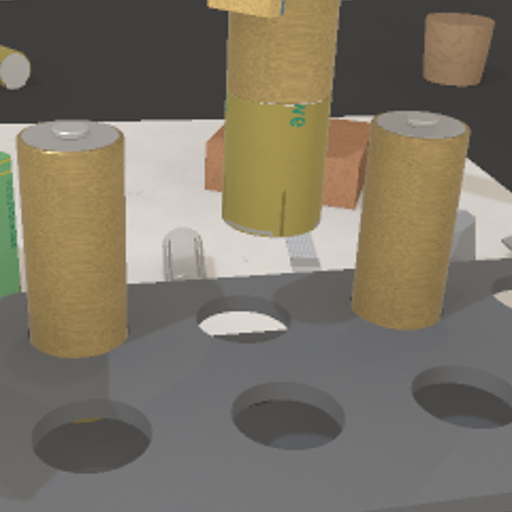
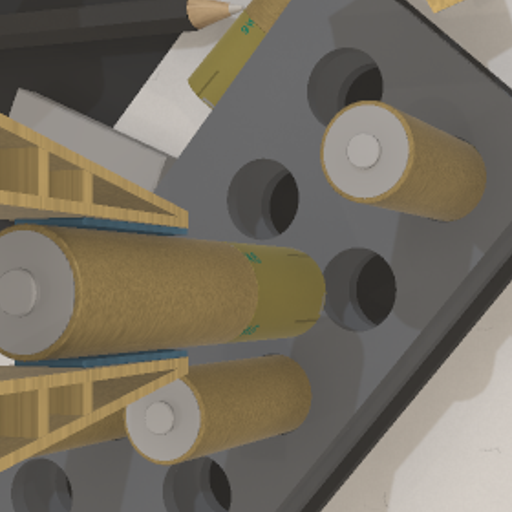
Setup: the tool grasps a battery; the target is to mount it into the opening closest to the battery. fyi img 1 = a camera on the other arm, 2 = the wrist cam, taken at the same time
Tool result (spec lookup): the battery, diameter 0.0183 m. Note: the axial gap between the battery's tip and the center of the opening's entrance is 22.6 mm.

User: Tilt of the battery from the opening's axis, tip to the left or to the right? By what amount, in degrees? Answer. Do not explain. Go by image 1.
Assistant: 0 deg
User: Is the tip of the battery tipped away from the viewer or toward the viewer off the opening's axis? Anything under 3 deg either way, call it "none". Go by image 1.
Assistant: none
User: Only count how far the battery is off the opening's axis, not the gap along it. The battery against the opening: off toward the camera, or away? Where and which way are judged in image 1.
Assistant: toward the camera
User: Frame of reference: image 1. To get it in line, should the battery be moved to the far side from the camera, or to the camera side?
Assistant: To the far side from the camera, 2 mm.
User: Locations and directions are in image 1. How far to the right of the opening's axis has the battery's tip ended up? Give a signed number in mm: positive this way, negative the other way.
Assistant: 4
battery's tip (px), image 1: (270, 218)
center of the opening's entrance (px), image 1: (243, 318)
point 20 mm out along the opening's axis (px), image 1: (248, 225)
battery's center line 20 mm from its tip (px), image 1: (277, 113)
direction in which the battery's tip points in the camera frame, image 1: [-0.04, 0.90, 0.43]
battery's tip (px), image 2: (286, 292)
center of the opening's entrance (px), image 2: (357, 289)
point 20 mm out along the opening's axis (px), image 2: (312, 289)
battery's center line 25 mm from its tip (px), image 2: (210, 292)
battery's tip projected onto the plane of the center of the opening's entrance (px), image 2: (339, 292)
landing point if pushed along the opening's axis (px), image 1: (264, 324)
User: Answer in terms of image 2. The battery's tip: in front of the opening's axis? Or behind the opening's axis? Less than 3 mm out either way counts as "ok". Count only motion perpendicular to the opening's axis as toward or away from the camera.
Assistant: behind
